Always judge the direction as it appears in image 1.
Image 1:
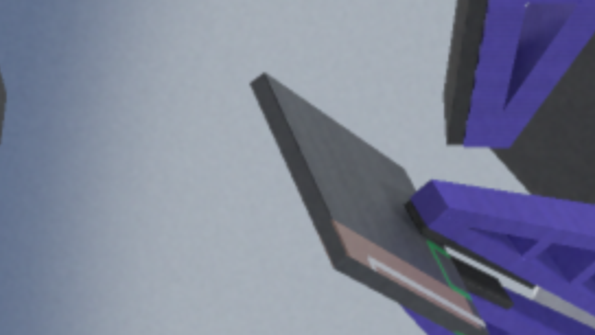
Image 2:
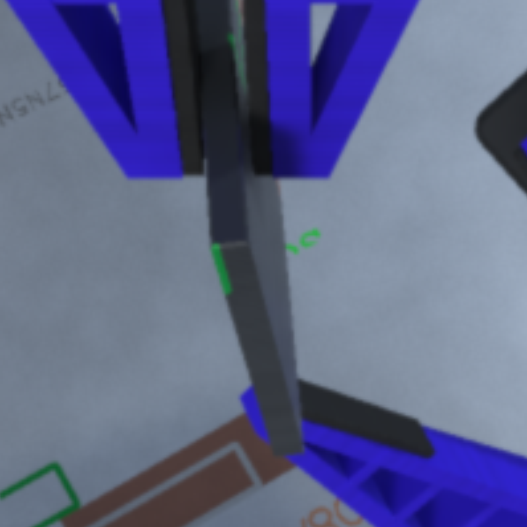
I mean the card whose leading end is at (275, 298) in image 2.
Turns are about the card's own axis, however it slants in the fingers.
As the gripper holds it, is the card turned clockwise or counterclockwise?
clockwise
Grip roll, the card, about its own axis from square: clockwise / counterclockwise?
clockwise
